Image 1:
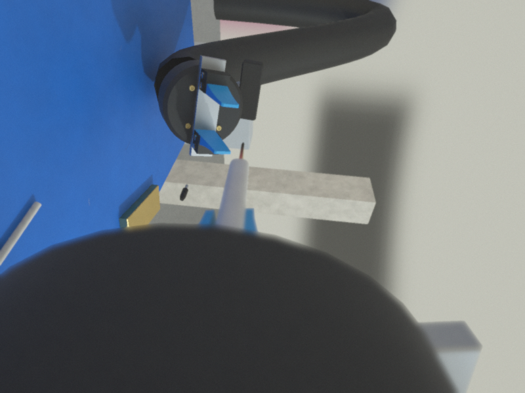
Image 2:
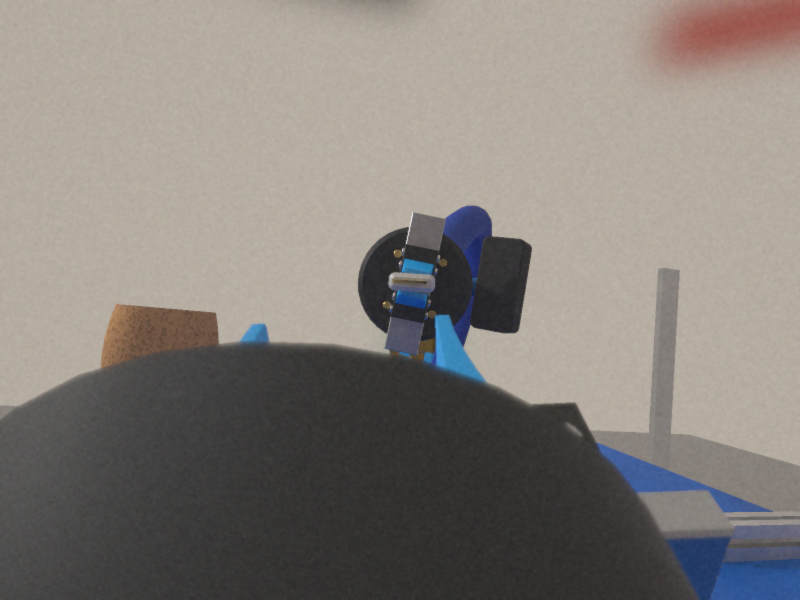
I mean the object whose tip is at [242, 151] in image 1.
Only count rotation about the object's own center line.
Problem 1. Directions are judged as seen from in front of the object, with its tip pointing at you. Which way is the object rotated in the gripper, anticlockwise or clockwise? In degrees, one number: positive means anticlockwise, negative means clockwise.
8.0
